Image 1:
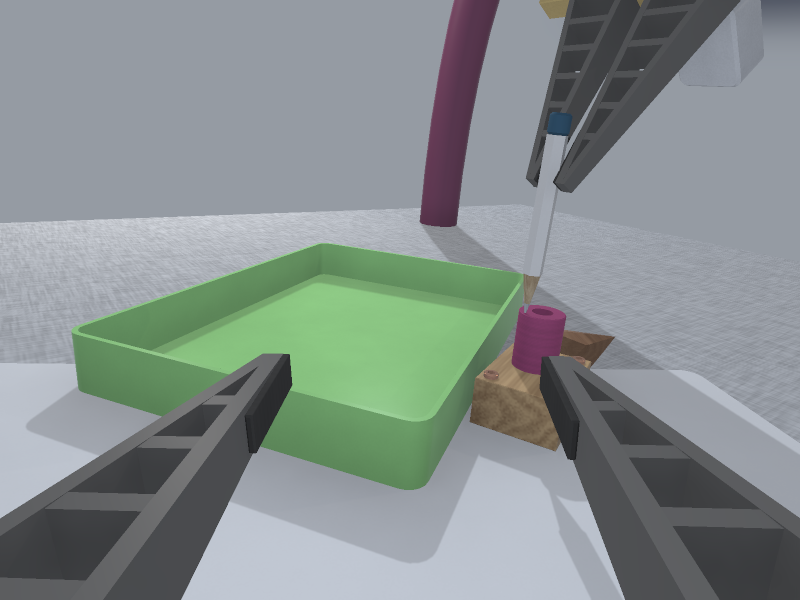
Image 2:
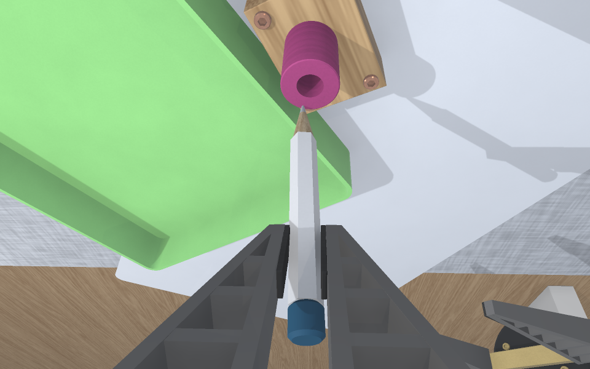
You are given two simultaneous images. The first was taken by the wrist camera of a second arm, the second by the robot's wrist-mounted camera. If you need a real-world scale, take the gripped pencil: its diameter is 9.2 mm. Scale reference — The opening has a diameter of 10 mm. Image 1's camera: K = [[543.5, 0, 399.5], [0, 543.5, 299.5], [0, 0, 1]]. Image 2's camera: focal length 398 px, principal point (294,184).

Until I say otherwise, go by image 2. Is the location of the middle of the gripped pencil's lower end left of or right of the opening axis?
Left

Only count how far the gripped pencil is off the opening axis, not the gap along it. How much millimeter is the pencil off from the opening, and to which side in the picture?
2 mm to the left

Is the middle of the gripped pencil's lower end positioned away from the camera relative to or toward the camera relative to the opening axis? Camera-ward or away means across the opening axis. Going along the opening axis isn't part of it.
Away

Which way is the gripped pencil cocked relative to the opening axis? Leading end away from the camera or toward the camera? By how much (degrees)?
0 degrees

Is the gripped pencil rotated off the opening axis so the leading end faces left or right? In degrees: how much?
Left, 2 degrees

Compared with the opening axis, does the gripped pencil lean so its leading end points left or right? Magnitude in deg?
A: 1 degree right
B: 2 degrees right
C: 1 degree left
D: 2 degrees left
D
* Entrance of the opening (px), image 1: (542,312)
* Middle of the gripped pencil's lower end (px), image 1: (525,312)
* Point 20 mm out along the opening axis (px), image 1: (549,271)
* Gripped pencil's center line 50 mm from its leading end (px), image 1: (544,205)
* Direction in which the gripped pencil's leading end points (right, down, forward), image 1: [-0.09, 0.94, 0.33]
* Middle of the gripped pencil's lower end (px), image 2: (302,106)
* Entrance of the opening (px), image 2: (310,86)
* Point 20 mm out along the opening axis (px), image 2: (309,122)
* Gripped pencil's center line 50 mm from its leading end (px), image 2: (304,211)
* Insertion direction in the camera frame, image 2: [0.04, -0.76, 0.65]
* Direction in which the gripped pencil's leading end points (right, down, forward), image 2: [0.00, -0.76, 0.65]
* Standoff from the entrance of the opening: 0 mm
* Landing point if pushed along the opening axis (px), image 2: (302,106)
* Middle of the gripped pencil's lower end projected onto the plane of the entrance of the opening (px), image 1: (525,312)

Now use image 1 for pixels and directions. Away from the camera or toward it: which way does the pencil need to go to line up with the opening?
away
